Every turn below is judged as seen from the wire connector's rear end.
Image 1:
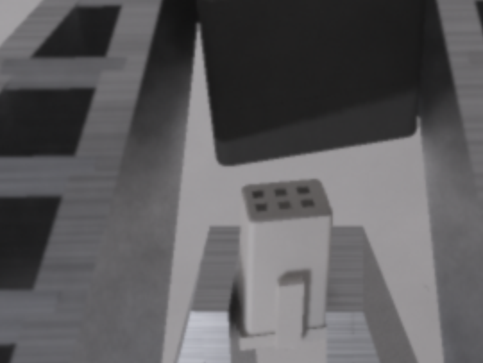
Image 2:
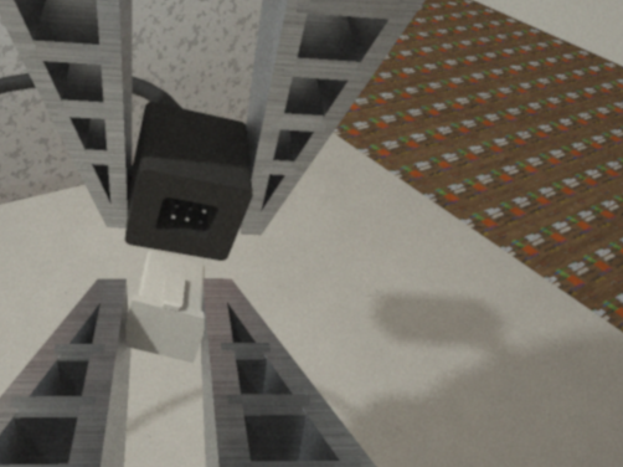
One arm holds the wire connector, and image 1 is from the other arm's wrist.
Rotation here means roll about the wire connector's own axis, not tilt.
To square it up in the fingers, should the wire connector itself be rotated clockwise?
No

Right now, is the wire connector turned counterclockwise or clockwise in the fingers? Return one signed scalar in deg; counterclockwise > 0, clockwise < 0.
-15

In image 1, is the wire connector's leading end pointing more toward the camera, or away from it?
Toward
